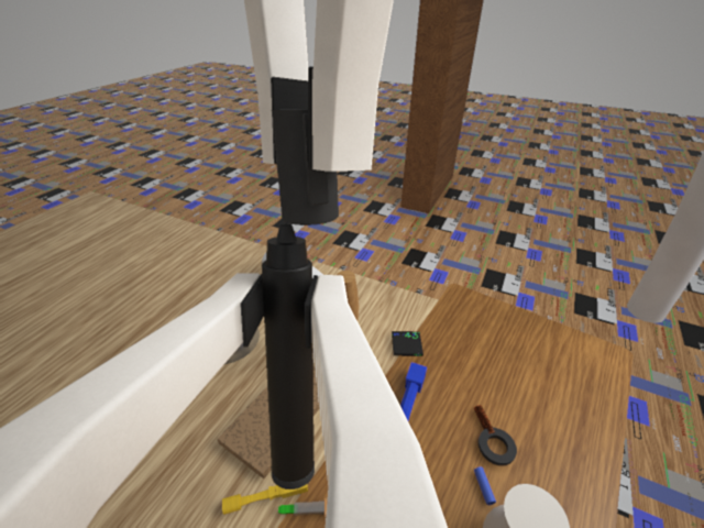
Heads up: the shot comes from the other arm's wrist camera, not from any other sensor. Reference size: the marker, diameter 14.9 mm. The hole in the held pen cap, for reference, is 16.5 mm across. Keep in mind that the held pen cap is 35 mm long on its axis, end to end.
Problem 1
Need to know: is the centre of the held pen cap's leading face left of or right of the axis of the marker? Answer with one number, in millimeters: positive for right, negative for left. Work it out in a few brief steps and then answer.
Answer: Leading end at [310, 217], marker at [286, 225]
Gap along the axis ≈ 3.0 mm
Pushed straight on, it lands at [310, 225]
Its miss has a component of 24.6 px right
Scale that way ≈ 2.9 px/mm
Offset = 24.6 / 2.9 = 8.5 mm
Final answer: 8.5

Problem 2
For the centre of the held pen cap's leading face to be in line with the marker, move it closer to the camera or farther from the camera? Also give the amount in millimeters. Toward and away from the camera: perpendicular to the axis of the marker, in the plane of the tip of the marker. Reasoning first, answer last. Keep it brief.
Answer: Leading end at [310, 217], marker at [286, 225]
Gap along the axis ≈ 3.0 mm
Pushed straight on, it lands at [310, 225]
Its miss has a component of 0.7 px closer to the camera
Scale that way ≈ 0.6 px/mm
Offset = 0.7 / 0.6 = 1.2 mm
Final answer: farther, 1.2 mm

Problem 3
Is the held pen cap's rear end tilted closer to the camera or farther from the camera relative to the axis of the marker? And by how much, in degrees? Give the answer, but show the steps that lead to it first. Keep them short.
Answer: If it were straight, the held pen cap would be seen about 79° from end-on
It's seen about 74° from end-on
Its rear end leans 79 - 74 = 5° closer to the camera, so its leading end points farther from the camera
Final answer: closer, 5°

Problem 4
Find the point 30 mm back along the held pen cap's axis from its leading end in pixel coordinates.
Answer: [304, 125]

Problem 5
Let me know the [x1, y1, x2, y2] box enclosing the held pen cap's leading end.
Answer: [282, 210, 338, 225]

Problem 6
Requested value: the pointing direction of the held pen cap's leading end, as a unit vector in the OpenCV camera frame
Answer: [0.03, 0.93, 0.37]

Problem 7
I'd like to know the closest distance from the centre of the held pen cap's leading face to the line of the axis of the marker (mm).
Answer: 8.6 mm
